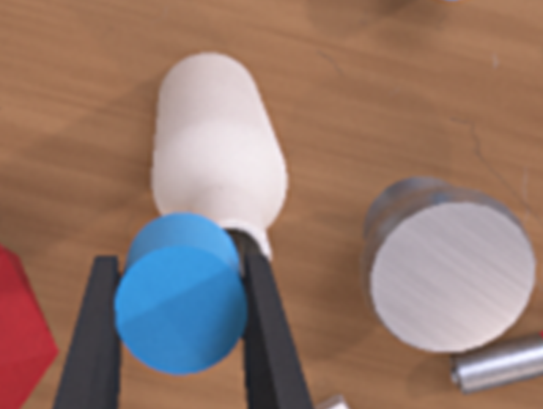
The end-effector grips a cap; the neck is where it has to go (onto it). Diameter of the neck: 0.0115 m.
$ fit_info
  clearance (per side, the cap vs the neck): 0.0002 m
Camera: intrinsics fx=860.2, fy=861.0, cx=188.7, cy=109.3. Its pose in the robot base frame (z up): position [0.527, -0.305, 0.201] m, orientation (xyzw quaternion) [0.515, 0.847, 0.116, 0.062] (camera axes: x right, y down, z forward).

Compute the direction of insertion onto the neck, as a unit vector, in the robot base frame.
[0.00, 0.00, -1.00]

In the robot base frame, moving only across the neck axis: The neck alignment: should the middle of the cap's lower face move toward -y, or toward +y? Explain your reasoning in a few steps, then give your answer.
Move to the right ≈ 6.8 mm, along [-0.53, 0.85, 0.00]
Move further from the camera ≈ 1.1 mm, along [0.85, 0.53, 0.00]
y: 6.8 × 0.85 + 1.1 × 0.53 = 6.4 mm
So: +y

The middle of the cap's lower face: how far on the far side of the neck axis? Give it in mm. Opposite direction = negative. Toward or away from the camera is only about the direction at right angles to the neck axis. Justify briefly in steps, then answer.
Leading end at (182, 267), neck at (230, 258)
Gap along the axis ≈ 3.9 mm
Pushed straight on, it lands at (182, 255)
Its miss has a component of 6.9 px nearer to the camera
Scale that way ≈ 6.48 px/mm
Offset = 6.9 / 6.48 = 1.1 mm
So: -1.1

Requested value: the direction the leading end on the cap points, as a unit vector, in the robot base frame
[0.14, 0.09, -0.99]

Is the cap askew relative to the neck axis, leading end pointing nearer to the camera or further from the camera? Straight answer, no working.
further

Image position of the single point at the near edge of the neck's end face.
(227, 220)

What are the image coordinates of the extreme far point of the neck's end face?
(232, 295)

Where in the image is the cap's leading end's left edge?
(126, 271)

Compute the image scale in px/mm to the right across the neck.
7.0

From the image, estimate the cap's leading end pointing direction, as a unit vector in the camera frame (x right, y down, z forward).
[0.00, -0.10, 1.00]

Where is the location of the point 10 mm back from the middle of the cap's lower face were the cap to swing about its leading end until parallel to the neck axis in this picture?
(182, 301)

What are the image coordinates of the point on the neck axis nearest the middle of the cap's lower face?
(231, 270)
